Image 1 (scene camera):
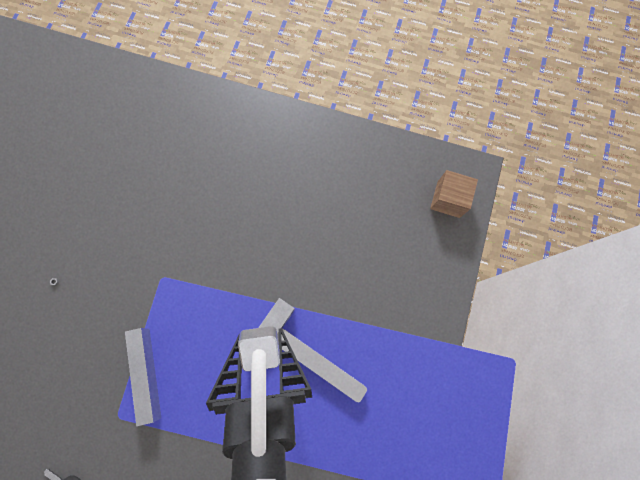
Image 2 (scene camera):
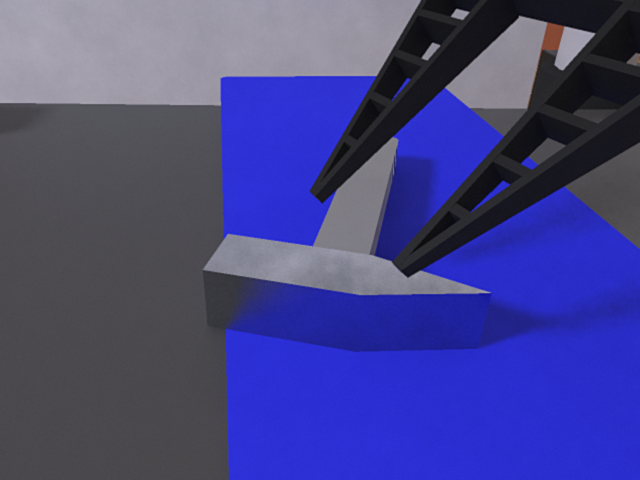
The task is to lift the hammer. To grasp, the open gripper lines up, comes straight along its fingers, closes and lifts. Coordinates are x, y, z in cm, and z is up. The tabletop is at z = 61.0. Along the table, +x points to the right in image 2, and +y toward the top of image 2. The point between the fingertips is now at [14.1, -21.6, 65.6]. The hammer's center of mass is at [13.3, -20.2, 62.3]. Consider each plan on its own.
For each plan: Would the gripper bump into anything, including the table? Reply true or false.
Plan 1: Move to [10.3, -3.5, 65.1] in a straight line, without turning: false
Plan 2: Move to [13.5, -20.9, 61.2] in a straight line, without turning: true
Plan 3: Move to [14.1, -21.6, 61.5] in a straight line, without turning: true
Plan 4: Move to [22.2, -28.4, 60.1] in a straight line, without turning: true
